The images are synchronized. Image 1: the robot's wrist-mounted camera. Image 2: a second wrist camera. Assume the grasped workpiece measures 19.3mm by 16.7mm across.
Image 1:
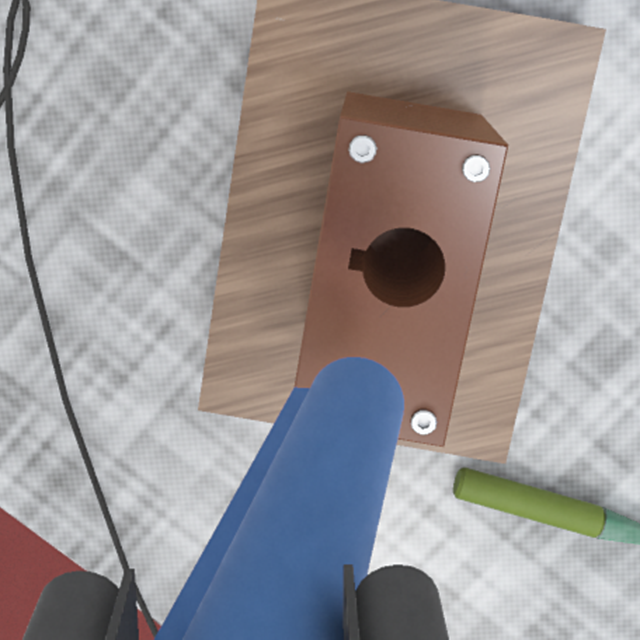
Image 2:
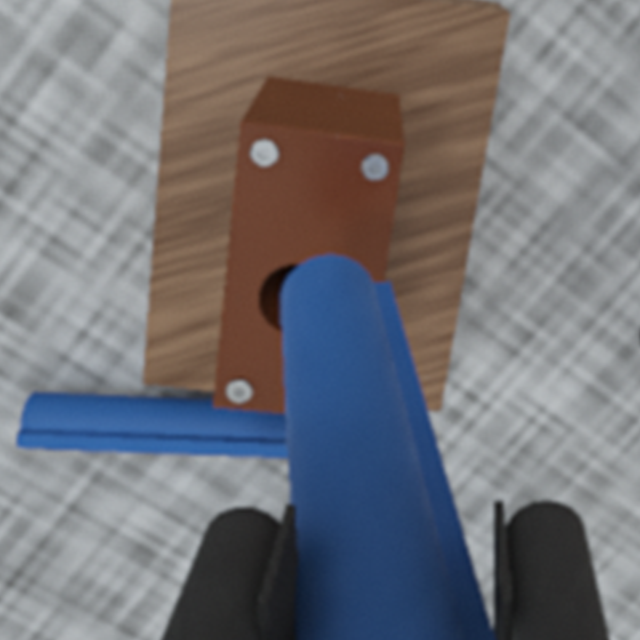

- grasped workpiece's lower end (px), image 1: [356, 401]
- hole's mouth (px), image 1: [403, 267]
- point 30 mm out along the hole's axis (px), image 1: [408, 314]
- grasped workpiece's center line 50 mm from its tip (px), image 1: [305, 543]
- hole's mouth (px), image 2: [297, 300]
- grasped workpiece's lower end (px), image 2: [328, 296]
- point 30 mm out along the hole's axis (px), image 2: [285, 366]
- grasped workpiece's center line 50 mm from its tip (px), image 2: [353, 466]
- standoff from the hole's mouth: 33 mm
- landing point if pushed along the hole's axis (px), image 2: [336, 233]
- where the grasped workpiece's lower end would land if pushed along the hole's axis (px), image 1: [359, 337]

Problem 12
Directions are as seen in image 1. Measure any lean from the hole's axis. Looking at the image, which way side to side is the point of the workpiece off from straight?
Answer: Right

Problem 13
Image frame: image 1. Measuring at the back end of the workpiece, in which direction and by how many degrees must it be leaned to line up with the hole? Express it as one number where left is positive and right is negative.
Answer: -6°

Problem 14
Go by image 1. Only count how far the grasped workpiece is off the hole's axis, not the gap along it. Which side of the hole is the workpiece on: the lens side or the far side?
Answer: the far side

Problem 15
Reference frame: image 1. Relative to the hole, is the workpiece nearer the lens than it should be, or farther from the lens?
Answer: Farther

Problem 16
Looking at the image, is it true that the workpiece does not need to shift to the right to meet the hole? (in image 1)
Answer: No

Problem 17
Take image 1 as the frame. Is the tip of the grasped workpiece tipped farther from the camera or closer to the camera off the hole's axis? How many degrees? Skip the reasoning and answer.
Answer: farther, 3°

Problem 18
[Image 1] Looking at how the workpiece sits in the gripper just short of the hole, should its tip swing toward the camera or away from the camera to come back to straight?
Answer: Its tip should swing 3° toward the camera.

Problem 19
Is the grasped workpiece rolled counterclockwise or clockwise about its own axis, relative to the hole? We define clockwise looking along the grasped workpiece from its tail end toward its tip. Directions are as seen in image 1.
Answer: counterclockwise

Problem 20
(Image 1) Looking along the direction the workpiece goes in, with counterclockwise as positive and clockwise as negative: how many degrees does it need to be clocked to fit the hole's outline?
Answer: -10°
